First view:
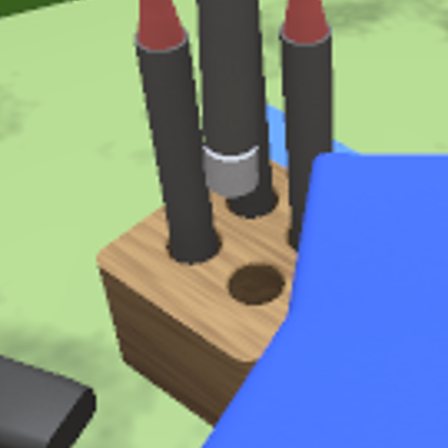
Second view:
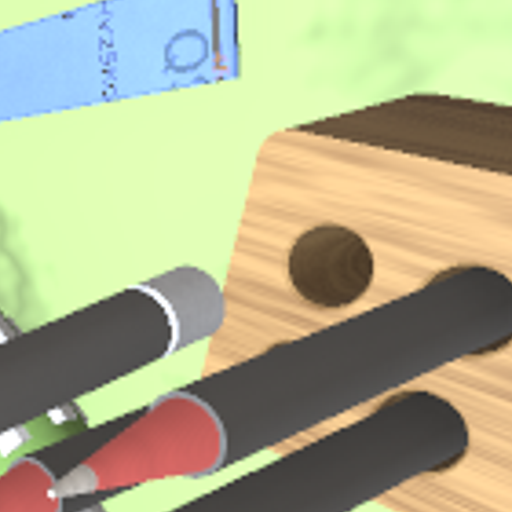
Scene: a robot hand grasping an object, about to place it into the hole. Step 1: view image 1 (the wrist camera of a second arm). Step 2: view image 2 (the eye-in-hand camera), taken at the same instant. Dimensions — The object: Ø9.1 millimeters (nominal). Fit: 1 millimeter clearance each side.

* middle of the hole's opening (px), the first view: (256, 282)
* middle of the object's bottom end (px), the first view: (232, 184)
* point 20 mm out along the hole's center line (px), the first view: (248, 209)
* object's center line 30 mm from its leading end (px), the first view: (227, 36)
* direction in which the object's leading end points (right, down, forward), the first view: [-0.10, 0.75, 0.65]
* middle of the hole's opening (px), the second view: (326, 267)
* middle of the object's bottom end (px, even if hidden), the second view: (196, 299)
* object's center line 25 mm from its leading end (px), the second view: (41, 369)
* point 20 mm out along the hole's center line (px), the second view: (228, 303)
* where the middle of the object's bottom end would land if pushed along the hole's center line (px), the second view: (338, 248)
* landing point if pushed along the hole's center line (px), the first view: (243, 289)
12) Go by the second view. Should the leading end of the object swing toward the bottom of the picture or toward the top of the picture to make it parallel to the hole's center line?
down
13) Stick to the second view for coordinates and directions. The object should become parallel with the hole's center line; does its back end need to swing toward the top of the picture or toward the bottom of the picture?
up
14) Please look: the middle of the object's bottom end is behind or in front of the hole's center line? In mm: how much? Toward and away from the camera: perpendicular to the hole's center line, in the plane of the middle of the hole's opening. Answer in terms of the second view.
in front, 2 mm
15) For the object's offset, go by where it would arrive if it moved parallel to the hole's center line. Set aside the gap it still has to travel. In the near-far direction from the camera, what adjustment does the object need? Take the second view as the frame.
Move it farther from the camera.
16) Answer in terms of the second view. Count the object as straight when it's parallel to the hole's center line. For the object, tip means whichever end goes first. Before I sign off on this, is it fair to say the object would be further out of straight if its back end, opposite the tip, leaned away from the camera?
Yes
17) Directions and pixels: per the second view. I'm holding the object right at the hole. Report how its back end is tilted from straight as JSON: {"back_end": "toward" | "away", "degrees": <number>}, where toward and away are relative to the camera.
{"back_end": "away", "degrees": 3.2}
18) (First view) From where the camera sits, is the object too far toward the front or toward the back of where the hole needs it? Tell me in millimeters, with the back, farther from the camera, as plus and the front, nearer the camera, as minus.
-1 mm
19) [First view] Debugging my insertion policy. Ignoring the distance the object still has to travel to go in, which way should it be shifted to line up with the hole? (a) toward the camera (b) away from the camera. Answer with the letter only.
b
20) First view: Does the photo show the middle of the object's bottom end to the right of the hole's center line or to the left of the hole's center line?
left
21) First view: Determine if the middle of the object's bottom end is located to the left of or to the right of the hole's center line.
left
